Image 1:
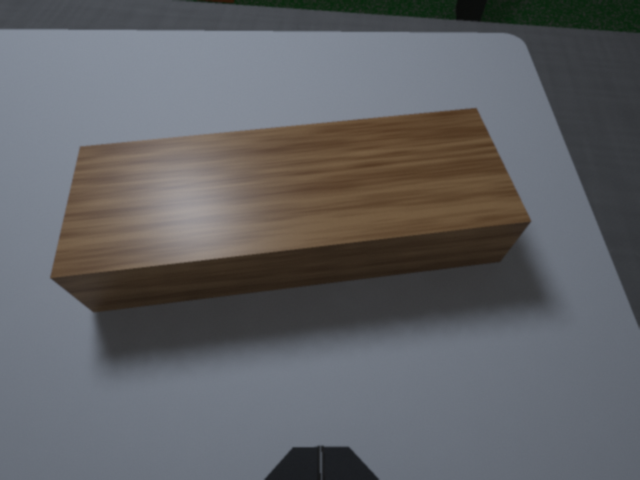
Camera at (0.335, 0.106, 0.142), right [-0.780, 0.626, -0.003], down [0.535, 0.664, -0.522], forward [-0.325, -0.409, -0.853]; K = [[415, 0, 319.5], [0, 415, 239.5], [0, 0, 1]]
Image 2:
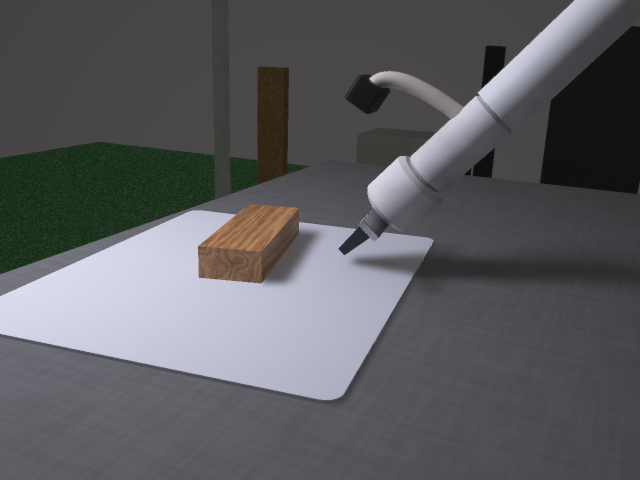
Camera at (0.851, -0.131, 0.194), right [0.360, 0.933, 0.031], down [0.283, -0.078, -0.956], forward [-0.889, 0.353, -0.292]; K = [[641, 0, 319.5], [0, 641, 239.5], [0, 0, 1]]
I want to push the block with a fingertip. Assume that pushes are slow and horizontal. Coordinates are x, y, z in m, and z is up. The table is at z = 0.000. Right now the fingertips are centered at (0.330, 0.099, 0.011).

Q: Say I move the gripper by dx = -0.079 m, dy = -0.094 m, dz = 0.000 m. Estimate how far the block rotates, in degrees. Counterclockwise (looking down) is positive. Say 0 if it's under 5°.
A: 31
